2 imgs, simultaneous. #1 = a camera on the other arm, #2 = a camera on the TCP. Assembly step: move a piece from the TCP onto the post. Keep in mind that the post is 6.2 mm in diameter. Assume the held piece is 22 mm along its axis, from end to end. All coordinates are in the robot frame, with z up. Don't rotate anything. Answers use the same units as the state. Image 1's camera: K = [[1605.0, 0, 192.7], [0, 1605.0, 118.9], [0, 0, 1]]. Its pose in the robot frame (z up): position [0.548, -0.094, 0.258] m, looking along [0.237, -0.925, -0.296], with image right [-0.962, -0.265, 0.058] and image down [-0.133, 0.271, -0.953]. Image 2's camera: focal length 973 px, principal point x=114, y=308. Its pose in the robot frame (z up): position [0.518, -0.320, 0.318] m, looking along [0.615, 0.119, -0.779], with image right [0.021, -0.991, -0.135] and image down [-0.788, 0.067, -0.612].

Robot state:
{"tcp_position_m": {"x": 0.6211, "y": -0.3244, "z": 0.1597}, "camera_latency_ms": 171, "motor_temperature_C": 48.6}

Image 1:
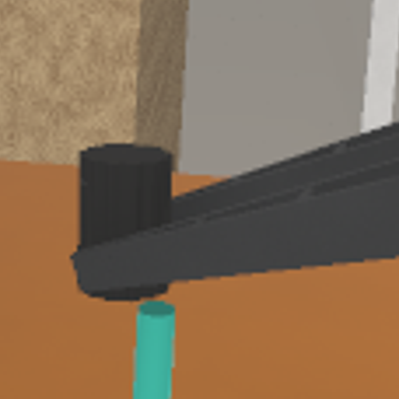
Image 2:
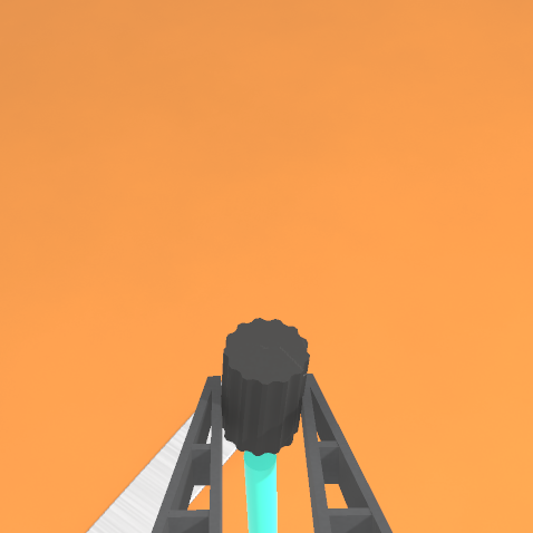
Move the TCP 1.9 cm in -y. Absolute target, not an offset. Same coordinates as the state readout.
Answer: {"x": 0.6211, "y": -0.3434, "z": 0.1597}
